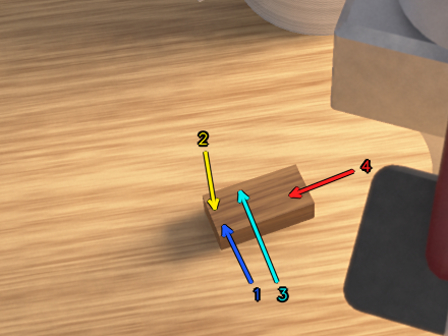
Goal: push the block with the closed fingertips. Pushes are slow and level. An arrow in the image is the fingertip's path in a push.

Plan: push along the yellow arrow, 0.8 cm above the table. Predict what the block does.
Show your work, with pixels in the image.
The push goes from [205, 152] to [214, 208].
In the image, it goes mostly down.
The center of mass is at [258, 206].
The push's line passes left of the center of mass.
Pushing down, left of the center of mass, turns it counterclockwise.
Answer: It slides, and turns counterclockwise by about 25° (seen from above).
